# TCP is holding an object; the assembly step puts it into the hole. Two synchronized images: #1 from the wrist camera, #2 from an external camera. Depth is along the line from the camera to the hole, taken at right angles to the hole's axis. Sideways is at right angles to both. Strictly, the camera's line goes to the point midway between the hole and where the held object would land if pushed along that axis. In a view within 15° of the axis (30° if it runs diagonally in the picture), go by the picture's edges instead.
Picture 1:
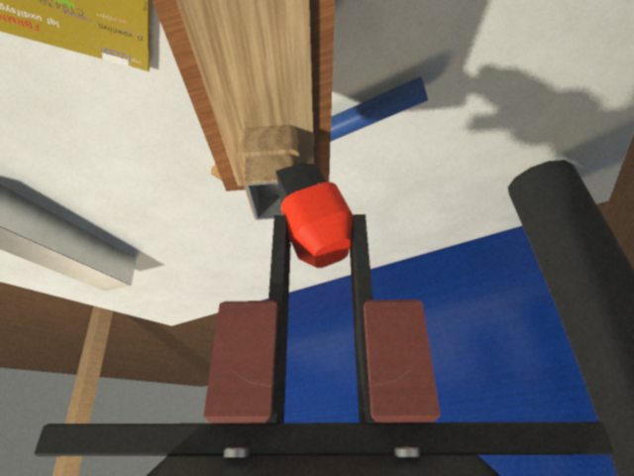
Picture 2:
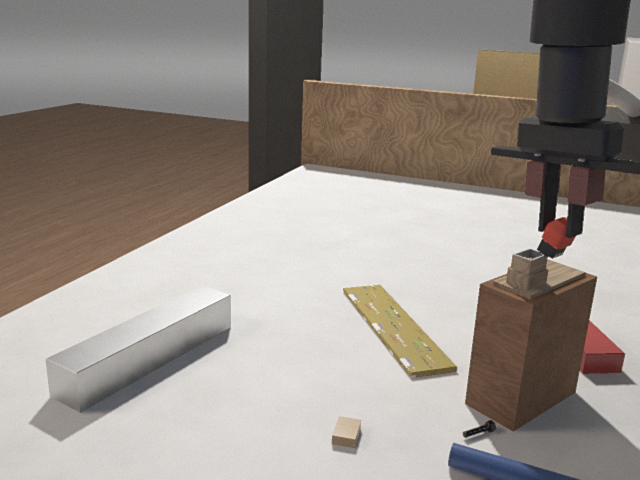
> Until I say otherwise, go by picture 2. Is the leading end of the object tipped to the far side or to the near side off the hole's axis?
far side
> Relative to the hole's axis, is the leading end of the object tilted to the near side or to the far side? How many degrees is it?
8.5 degrees to the far side
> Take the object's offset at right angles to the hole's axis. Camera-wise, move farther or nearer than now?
Nearer
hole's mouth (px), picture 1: (273, 201)
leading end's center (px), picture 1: (298, 184)
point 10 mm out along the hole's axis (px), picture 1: (273, 225)
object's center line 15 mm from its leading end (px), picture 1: (315, 219)
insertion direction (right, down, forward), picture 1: [-0.08, -0.86, 0.50]
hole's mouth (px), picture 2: (530, 254)
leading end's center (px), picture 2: (550, 252)
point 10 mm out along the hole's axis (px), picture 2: (532, 241)
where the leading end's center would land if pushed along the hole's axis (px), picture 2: (550, 254)
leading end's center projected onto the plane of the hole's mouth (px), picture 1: (297, 178)
